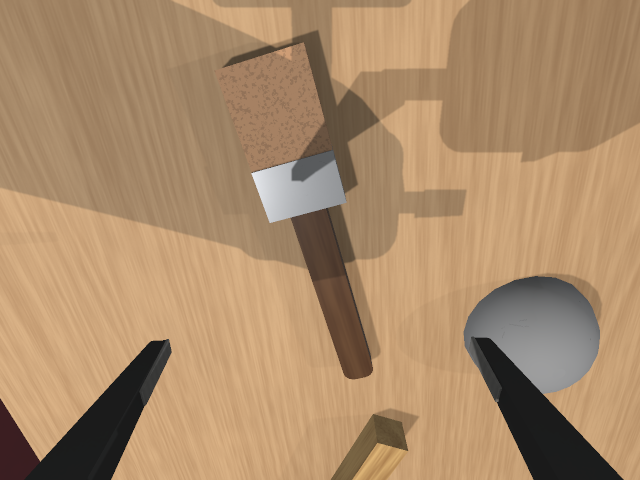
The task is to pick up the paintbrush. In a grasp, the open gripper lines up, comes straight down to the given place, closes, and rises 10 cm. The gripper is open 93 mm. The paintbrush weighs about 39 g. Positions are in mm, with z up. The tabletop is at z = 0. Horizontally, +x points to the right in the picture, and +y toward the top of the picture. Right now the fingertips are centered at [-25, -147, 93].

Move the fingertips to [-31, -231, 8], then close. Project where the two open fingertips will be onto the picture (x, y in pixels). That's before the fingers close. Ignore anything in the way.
[231, 358] and [385, 357]

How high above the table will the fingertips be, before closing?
8 mm

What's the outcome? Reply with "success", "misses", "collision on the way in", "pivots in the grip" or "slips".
success

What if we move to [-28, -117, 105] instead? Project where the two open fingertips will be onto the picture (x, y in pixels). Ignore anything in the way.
[123, 286] and [492, 282]

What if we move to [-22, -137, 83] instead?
[185, 300] and [473, 298]

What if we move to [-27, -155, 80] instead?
[179, 337] and [445, 335]

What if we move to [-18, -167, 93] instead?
[199, 392] and [478, 389]

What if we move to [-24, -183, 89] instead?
[194, 416] and [452, 413]

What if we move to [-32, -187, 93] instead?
[169, 433] and [430, 431]

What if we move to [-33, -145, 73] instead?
[165, 304] and [427, 301]

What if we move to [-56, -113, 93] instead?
[36, 249] and [377, 246]
